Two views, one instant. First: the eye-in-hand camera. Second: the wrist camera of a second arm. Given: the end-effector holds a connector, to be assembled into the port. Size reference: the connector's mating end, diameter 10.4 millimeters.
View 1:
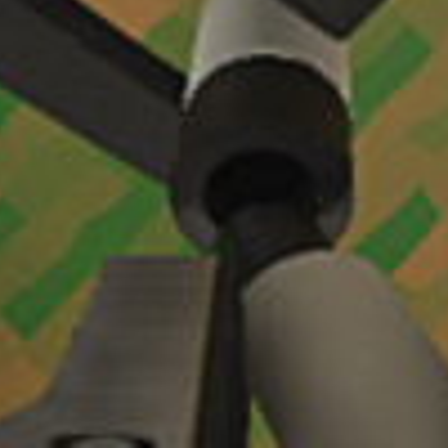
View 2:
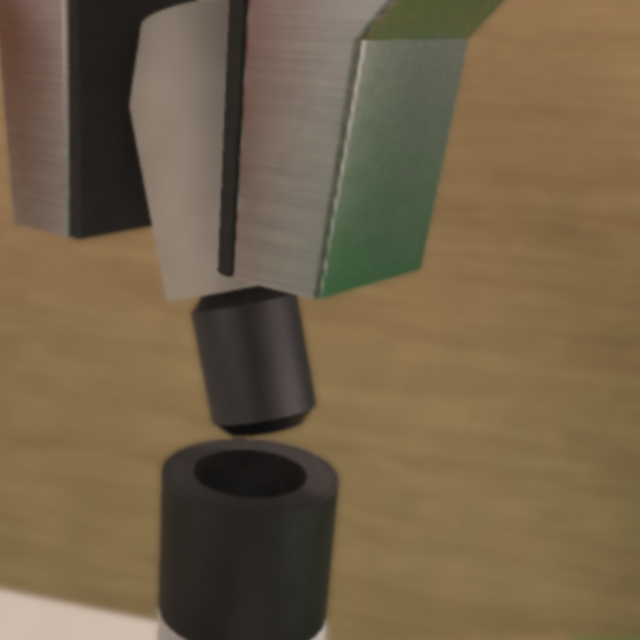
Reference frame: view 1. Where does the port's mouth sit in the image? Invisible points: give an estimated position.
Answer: [261, 198]
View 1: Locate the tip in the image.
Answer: [262, 240]
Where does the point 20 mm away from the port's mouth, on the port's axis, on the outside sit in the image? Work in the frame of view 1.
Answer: [253, 315]
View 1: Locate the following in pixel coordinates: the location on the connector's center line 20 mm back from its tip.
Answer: [334, 359]
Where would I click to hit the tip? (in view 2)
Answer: [266, 428]
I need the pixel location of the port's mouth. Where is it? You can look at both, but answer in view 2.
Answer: [249, 473]
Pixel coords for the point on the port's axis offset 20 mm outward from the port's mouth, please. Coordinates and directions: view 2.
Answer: [261, 272]
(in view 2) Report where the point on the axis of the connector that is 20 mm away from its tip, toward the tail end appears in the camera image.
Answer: [229, 224]
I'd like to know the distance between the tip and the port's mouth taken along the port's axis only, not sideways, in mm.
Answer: 4
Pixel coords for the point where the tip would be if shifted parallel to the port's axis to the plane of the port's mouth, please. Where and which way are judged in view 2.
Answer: [264, 466]
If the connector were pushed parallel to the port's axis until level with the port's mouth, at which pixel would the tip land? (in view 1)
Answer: [263, 218]
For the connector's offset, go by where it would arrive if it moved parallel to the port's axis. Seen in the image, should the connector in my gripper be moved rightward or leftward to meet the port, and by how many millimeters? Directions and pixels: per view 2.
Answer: Leftward, 1 mm
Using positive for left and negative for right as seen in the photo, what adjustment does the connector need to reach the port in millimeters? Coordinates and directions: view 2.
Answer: +1 mm
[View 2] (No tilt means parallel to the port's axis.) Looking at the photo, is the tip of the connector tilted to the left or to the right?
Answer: To the right.
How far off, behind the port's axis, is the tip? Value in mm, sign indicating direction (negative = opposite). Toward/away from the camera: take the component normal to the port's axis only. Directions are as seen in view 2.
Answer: +2
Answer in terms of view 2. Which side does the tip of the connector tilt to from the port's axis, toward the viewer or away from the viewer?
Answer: Toward
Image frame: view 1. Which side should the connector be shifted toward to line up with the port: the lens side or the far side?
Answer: the lens side
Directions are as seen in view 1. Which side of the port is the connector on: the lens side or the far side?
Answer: the far side
